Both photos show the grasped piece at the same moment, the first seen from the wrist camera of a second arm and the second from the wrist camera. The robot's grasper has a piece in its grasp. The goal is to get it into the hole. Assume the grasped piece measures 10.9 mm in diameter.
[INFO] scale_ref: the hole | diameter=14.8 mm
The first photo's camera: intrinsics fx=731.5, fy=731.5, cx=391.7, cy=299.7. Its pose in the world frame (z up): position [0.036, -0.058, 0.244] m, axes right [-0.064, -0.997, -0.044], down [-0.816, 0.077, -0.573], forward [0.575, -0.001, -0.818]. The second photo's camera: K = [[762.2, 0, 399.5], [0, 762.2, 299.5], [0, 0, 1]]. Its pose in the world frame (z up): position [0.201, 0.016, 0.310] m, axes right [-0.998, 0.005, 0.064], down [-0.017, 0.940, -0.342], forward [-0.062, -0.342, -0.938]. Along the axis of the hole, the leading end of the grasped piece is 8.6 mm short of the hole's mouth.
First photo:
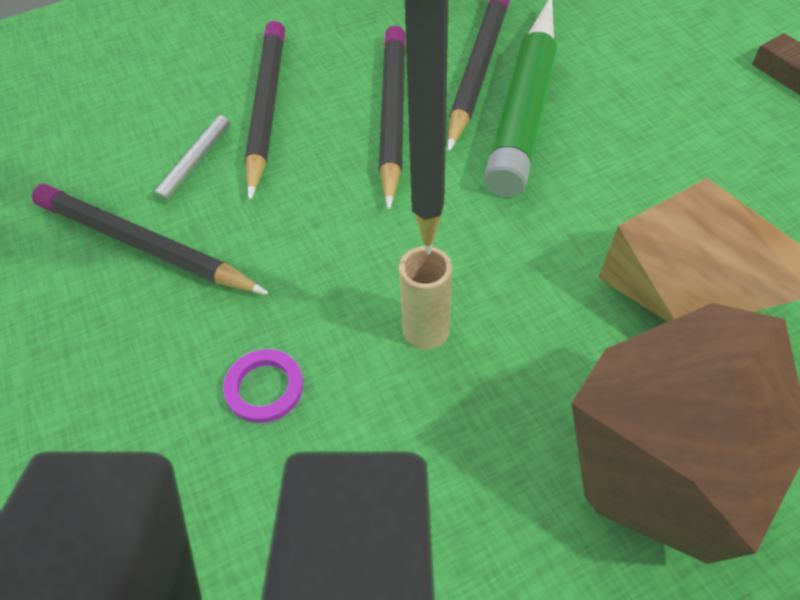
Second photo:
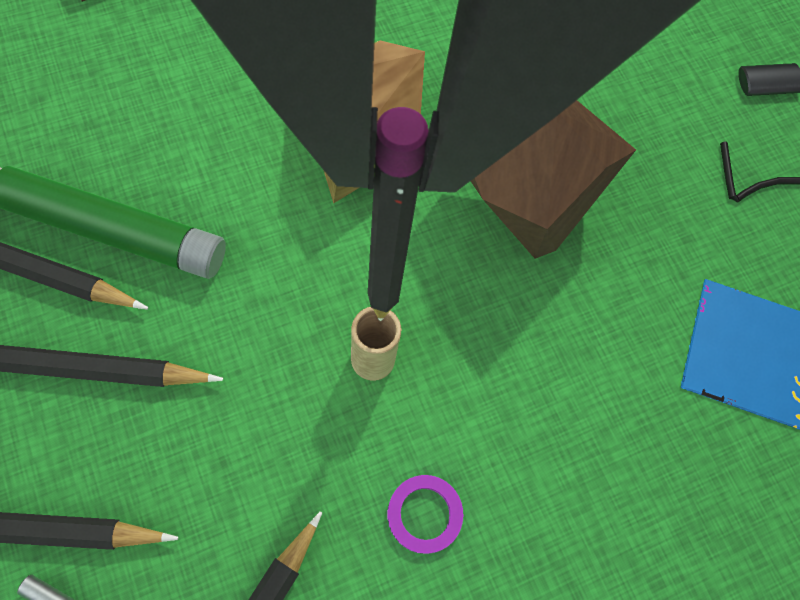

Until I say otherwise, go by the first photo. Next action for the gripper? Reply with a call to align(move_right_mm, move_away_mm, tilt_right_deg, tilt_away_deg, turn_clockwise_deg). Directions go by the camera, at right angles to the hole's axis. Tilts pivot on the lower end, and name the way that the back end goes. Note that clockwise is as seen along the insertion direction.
align(-1.1, 1.1, 0, 0, 0)
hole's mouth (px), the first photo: (425, 266)
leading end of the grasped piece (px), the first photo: (428, 253)
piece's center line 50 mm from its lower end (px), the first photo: (427, 142)
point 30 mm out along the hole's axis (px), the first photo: (424, 208)
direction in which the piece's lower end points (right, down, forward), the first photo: [0.04, 0.58, 0.82]
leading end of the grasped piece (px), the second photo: (380, 319)
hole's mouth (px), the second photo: (376, 329)
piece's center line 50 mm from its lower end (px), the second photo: (386, 266)
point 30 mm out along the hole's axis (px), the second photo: (379, 301)
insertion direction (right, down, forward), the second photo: [-0.06, 0.34, 0.94]
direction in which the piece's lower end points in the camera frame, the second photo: [-0.06, 0.34, 0.94]
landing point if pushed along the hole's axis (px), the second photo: (379, 326)
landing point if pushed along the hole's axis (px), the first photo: (428, 268)

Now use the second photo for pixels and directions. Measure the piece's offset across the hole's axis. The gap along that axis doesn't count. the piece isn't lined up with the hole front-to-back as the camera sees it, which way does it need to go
forward, toward the camera
